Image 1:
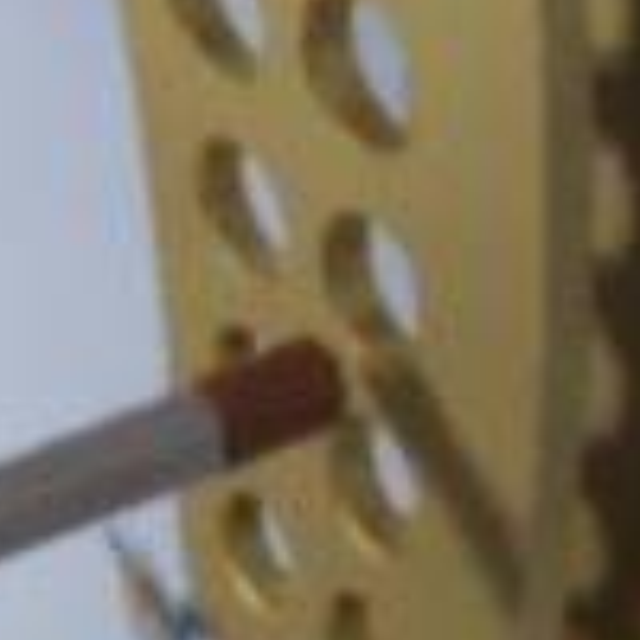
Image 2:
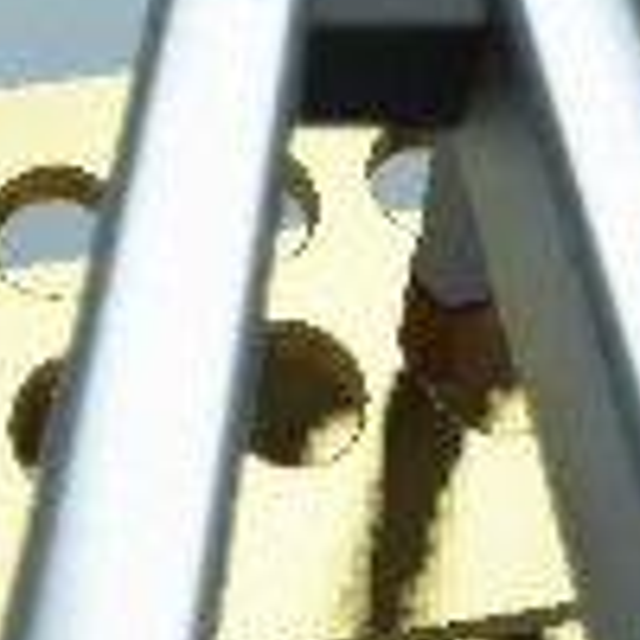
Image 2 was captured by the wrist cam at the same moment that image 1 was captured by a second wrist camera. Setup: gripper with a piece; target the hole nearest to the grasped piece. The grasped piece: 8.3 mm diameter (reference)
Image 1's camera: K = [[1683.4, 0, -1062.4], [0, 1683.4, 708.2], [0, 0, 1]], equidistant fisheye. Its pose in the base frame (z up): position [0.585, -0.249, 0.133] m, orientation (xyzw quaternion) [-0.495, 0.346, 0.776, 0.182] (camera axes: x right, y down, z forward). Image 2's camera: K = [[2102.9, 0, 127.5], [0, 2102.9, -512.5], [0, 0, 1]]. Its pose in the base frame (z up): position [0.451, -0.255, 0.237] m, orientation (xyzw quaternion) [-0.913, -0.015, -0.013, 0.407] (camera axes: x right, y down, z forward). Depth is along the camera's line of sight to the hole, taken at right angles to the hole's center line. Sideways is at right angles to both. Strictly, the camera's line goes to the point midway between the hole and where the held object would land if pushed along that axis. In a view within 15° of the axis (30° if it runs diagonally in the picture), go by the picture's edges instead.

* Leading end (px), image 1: (328, 377)
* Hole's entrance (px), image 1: (370, 294)
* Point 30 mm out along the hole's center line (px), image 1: (97, 412)
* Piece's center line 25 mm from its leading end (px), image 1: (91, 473)
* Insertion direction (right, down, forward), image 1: [0.89, -0.36, -0.27]
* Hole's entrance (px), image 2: (493, 362)
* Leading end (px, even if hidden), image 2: (441, 345)
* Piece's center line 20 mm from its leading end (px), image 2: (464, 224)
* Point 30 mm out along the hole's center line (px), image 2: (546, 198)
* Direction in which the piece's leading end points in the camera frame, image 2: [-0.01, 0.78, 0.63]
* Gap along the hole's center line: 5.4 mm
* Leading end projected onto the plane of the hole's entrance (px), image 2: (433, 372)
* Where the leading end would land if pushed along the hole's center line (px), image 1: (372, 357)
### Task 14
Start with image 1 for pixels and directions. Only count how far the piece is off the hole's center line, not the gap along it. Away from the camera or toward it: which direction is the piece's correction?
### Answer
Toward the camera.
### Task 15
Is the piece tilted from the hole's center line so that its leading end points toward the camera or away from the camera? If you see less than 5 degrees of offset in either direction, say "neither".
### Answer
neither
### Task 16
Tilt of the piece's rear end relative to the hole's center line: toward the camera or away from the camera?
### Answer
Away
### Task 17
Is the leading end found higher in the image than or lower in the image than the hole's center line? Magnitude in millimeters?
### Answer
Lower, 4.7 mm
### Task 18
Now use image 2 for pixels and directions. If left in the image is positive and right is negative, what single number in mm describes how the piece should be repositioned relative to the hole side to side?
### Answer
-4.9 mm
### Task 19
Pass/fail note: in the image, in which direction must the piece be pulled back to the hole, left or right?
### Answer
Right
